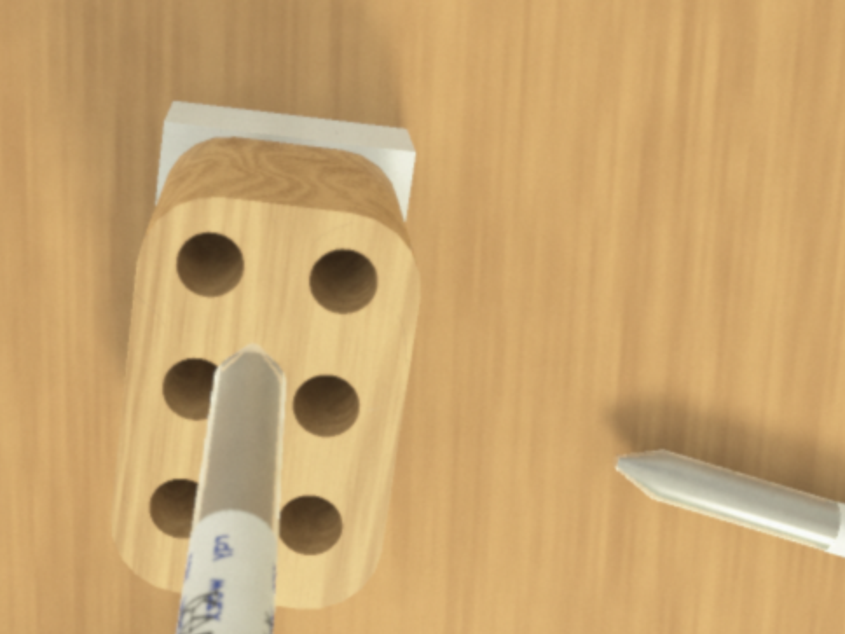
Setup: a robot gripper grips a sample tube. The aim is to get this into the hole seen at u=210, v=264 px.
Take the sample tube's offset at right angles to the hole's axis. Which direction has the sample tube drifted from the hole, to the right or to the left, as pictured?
It has drifted to the right.
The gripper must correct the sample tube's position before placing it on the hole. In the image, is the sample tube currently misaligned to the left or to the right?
To the right
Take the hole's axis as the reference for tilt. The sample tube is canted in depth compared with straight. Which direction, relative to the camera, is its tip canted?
Toward the camera
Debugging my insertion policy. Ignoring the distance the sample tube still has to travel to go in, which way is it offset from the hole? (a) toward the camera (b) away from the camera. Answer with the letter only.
b
